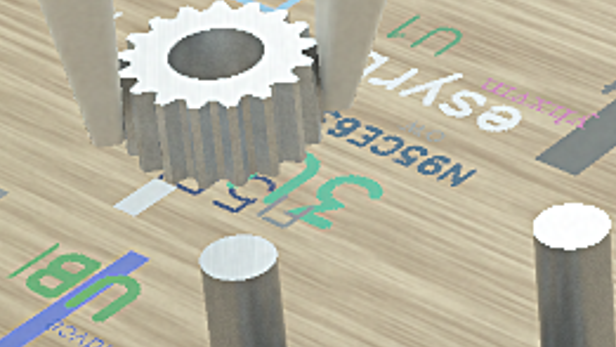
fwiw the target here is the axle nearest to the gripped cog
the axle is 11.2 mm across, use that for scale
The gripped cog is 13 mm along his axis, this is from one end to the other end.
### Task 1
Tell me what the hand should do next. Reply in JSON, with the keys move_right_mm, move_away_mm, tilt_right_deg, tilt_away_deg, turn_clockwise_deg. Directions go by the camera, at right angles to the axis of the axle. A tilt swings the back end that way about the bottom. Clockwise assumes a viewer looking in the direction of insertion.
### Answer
{"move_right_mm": -0.3, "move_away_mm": 2.5, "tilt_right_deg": 0, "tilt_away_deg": 0, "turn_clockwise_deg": 0}
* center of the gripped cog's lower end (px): [225, 132]
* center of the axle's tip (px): [238, 257]
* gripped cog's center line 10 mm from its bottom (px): [218, 71]
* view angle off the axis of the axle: 55°
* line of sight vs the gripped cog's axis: 57°
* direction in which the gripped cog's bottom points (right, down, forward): [0.06, 0.85, 0.52]
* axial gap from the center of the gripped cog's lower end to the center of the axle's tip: 23.1 mm
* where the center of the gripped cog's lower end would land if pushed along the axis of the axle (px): [241, 267]
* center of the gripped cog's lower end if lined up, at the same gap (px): [222, 122]
